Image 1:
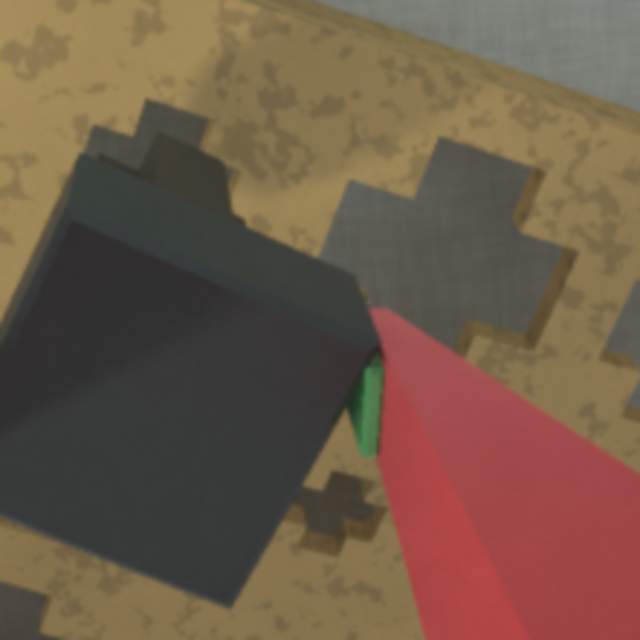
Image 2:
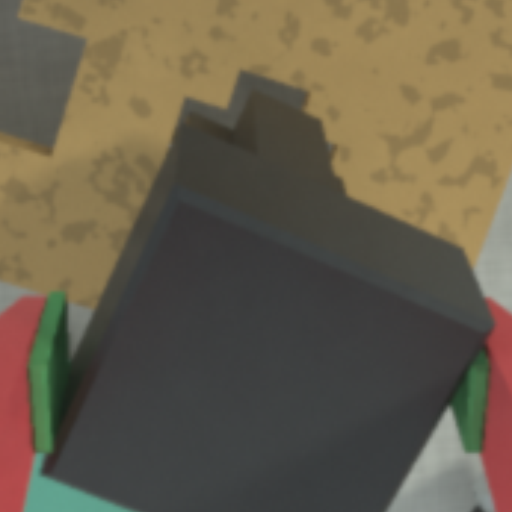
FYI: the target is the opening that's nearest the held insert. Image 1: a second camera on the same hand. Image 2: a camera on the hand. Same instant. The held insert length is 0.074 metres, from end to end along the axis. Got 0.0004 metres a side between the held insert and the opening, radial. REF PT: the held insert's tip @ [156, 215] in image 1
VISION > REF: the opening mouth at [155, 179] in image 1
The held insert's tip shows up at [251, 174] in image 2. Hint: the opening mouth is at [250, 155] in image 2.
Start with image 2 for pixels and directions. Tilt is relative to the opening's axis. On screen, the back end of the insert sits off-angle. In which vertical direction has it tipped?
Down
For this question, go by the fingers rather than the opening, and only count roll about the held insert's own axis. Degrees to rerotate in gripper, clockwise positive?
-25°
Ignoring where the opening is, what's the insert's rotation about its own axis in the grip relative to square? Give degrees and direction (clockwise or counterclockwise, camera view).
25° clockwise
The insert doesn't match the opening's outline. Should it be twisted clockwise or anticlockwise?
anticlockwise
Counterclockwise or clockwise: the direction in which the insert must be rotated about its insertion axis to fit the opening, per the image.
counterclockwise
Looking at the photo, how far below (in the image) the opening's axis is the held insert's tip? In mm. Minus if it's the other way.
-0.1
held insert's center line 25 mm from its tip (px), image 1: [155, 267]
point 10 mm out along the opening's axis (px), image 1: [156, 202]
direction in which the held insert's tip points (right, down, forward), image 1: [0.02, -0.19, 0.98]
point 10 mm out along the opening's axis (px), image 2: [251, 168]
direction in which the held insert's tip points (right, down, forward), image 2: [0.00, -0.42, 0.91]
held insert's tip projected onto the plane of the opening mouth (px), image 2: [250, 154]
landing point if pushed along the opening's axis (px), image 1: [156, 180]
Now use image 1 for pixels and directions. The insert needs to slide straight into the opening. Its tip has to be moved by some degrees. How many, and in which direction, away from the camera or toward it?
5 degrees, toward the camera.
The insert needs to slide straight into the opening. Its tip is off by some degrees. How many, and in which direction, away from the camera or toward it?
5 degrees, away from the camera.
